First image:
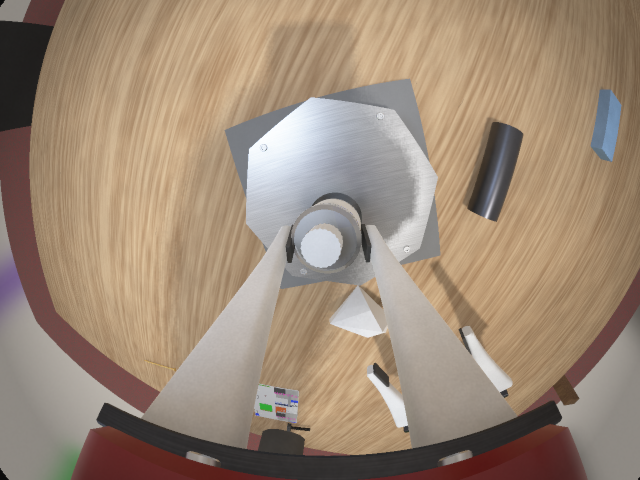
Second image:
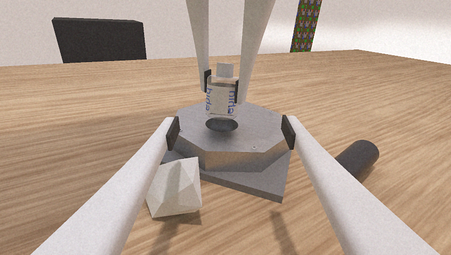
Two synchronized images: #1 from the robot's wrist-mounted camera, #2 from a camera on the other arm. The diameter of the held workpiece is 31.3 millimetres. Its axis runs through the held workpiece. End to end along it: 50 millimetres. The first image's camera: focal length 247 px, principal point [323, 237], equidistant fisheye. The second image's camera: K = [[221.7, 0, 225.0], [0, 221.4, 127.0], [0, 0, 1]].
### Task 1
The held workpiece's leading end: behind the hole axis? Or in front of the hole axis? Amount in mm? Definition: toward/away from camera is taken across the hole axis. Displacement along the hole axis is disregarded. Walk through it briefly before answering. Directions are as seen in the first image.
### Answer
The first image: leading end at [333, 225], hole at [335, 218]
The second image: leading end at [221, 116], hole at [221, 124]
Let g be the gap along the axis, d the offset away from the first image's camera, and s the offset to the right in the first image
s ≈ -0.5 mm
In the first image it looks 3.8 mm out along the axis: 0.31 g + 0.95 d = 3.8
In the second image it looks 7.7 mm out along the axis: 0.89 g - 0.35 d - 0.28 s = 7.7
Solving: g = 8.9 mm, d = 1.1 mm
Final answer: 1.1 mm behind
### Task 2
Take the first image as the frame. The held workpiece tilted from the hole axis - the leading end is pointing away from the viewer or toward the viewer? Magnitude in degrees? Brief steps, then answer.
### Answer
Leading end at [333, 225]
30 mm back along its center line: [327, 237]
If it were straight, that would be at [332, 246]
The difference has a component of 8.8 px toward the viewer
At about 1.99 px/mm, that's 8.8 / 1.99 = 4.4 mm
Its back end leans asin(4.4 / 30) = 8° that way, so its leading end points away from the viewer
Final answer: 8 degrees away
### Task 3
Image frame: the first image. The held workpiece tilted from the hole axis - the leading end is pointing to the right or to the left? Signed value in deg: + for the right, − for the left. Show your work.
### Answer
Leading end at [333, 225]
30 mm back along its center line: [327, 237]
If it were straight, that would be at [332, 246]
The difference has a component of 5.6 px to the left
At about 2.16 px/mm, that's 5.6 / 2.16 = 2.6 mm
Its back end leans asin(2.6 / 30) = 5° that way, so its leading end points to the right
Final answer: 5
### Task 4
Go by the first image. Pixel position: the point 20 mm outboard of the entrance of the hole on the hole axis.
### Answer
[334, 230]
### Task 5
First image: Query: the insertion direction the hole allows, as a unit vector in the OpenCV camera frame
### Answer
[0.07, -0.38, 0.92]
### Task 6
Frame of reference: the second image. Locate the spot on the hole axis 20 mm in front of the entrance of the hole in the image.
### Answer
[222, 105]
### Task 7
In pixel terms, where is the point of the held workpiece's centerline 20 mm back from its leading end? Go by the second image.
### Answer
[222, 95]
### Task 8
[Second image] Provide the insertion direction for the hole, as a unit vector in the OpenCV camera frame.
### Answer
[-0.06, 0.89, 0.46]
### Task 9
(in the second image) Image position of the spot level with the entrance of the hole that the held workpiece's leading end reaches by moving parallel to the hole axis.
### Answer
[220, 124]
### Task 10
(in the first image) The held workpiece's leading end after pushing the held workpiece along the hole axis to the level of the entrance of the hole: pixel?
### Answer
[334, 220]
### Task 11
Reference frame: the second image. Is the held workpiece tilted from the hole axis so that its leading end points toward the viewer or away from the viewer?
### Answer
Toward
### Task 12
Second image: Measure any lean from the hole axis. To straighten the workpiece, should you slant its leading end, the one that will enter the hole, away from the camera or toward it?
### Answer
away
